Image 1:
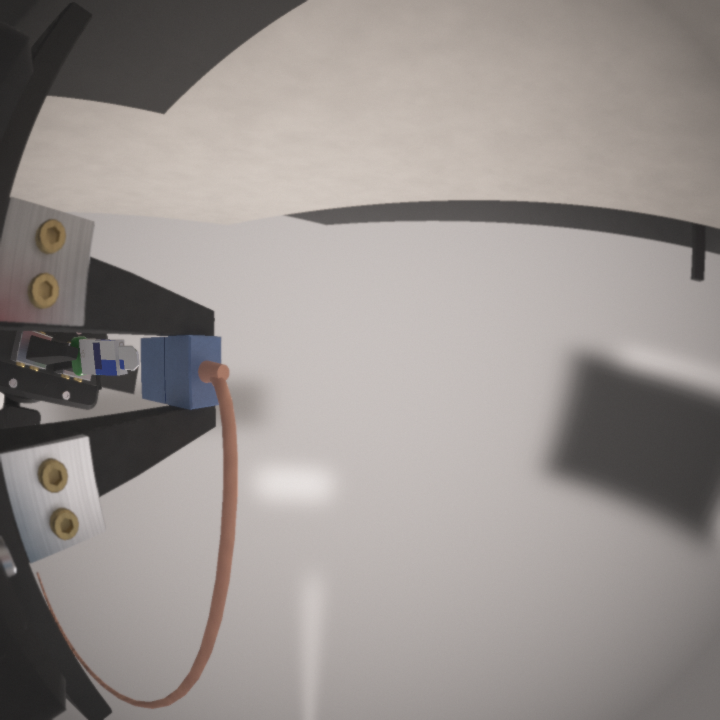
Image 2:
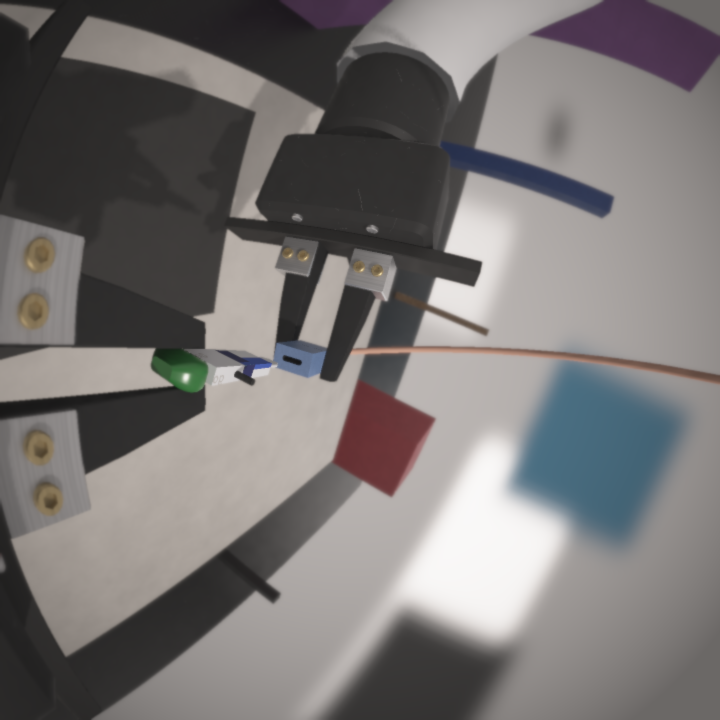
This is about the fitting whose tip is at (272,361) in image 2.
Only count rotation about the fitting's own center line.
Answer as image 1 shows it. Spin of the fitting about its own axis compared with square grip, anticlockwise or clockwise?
Anticlockwise
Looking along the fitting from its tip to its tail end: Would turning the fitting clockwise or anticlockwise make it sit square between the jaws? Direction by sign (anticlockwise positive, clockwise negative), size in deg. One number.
-21
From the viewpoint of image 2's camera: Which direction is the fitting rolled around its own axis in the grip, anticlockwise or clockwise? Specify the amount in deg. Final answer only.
Clockwise, 21°
